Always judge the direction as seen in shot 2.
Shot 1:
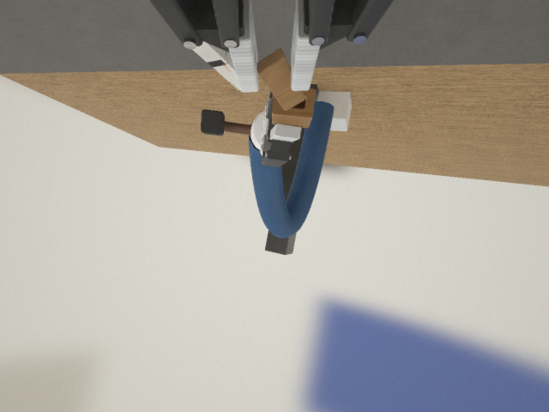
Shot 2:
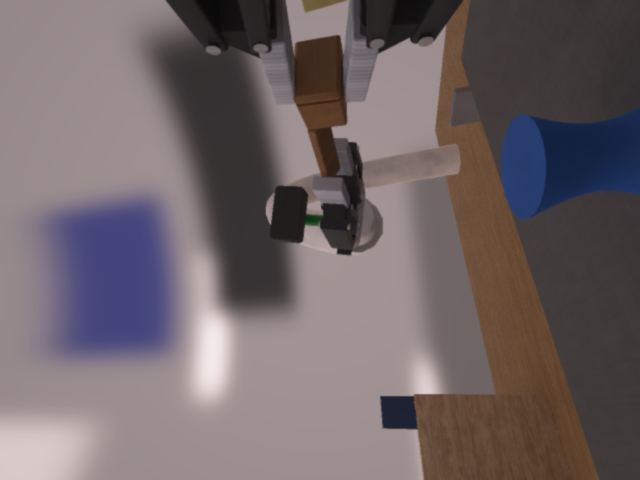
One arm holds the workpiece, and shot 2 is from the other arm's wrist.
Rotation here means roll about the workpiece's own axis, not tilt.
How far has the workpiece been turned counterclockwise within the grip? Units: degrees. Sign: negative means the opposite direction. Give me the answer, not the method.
-21

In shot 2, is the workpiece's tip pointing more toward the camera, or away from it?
toward
